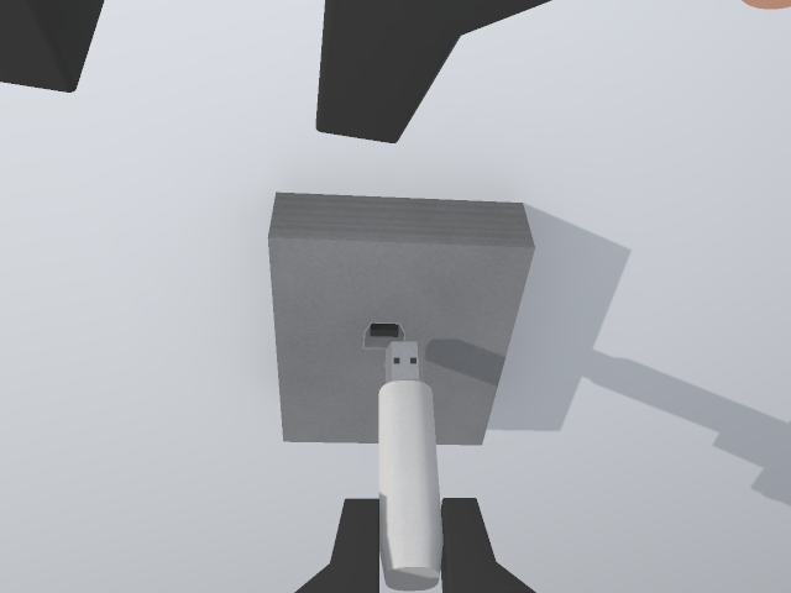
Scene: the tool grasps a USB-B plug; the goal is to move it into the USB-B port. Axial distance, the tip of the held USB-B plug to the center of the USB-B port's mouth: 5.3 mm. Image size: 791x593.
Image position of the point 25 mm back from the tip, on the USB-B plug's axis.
[407, 448]

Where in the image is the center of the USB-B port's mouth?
[384, 335]

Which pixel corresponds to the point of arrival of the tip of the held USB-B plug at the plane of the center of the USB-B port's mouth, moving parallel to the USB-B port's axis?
[402, 334]

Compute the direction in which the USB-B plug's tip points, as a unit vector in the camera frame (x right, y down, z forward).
[-0.02, -0.68, 0.73]

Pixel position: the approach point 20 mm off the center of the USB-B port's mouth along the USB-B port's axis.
[385, 407]

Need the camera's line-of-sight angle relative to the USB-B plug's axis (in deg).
48

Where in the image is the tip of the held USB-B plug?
[403, 352]

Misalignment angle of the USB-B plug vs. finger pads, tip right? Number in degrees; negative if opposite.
0
